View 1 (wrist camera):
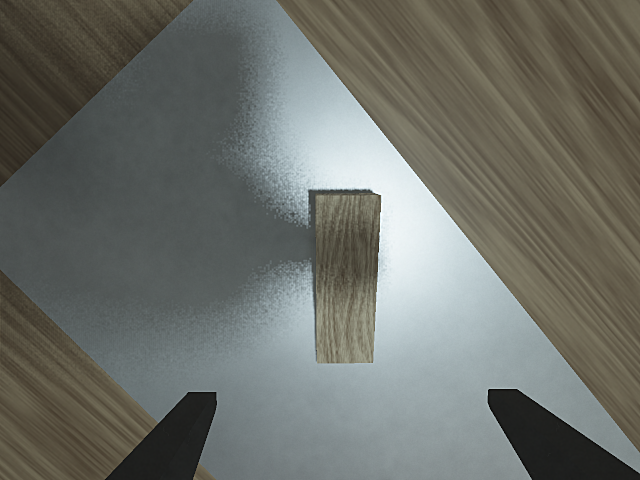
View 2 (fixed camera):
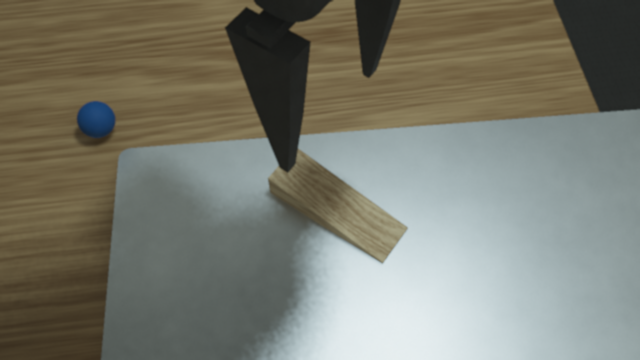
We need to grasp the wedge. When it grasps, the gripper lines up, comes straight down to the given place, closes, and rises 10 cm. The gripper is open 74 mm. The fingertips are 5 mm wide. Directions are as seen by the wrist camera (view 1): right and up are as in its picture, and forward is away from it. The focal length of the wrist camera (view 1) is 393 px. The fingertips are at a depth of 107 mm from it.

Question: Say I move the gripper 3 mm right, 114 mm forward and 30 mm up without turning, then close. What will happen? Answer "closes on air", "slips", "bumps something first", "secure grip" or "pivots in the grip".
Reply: secure grip

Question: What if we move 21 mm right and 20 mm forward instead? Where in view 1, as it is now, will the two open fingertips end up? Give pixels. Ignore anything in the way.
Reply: (297, 372) and (525, 370)

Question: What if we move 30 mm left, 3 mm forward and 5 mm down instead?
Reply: (110, 412) and (376, 410)

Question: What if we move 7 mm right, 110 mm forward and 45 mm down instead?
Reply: (282, 399) and (415, 397)
